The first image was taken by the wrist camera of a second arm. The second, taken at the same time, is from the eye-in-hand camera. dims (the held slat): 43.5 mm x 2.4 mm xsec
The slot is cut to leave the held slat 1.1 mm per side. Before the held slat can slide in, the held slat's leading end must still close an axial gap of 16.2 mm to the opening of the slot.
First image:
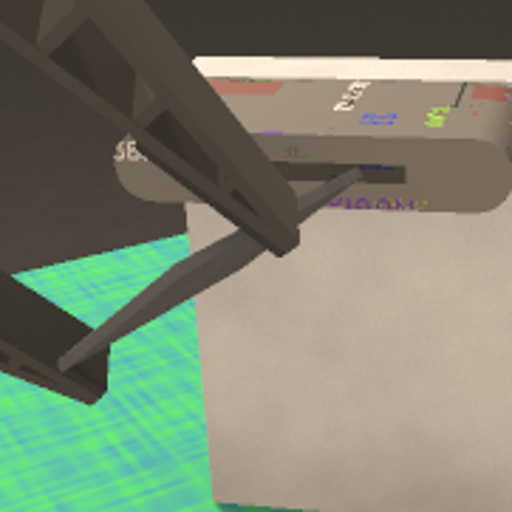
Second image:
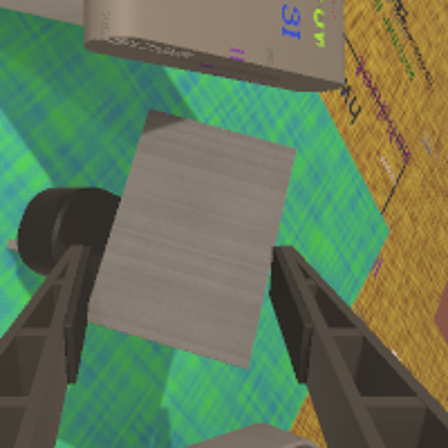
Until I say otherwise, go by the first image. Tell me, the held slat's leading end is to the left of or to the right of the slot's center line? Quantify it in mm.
Right, 1 mm

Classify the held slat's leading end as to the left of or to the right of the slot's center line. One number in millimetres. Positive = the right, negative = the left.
1

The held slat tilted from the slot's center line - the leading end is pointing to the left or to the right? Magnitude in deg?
Right, 20.9°

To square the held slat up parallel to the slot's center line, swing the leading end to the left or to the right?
Left

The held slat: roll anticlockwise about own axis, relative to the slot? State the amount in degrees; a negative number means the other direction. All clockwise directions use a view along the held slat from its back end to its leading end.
39.5

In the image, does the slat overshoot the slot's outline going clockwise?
No.

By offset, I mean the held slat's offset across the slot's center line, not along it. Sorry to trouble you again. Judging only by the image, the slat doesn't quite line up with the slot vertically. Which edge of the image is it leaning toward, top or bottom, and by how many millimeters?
Bottom, 6 mm

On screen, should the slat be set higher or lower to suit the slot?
higher
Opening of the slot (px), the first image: x=309, y=171
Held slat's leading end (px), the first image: x=297, y=219
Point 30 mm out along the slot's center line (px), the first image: x=278, y=217
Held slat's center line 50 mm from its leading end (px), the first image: x=153, y=300
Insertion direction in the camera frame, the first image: [0.20, -0.44, 0.88]
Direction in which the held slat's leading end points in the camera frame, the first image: [0.54, -0.38, 0.75]
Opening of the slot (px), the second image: x=234, y=70
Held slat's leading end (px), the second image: x=221, y=129
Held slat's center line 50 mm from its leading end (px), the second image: x=176, y=301
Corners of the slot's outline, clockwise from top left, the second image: x=167, y=59, x=179, y=56, x=291, y=79, x=279, y=82
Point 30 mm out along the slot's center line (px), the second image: x=235, y=176
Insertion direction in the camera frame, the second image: [0.00, -1.00, 0.07]
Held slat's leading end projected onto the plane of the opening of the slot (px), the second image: x=221, y=74
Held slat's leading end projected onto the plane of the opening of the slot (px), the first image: x=313, y=195

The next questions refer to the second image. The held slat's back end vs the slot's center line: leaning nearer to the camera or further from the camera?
Nearer

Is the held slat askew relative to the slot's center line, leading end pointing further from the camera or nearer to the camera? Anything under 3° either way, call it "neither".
Further
